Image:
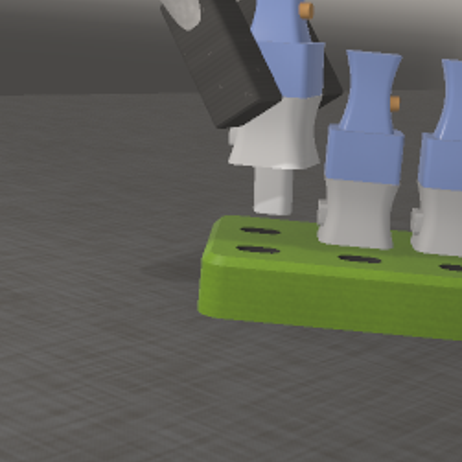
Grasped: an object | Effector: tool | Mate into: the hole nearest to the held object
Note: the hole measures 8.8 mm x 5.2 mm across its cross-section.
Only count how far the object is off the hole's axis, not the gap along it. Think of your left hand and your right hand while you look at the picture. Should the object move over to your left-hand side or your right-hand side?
It should move over to the left-hand side.

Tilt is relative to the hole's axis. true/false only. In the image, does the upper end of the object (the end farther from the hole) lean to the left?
true
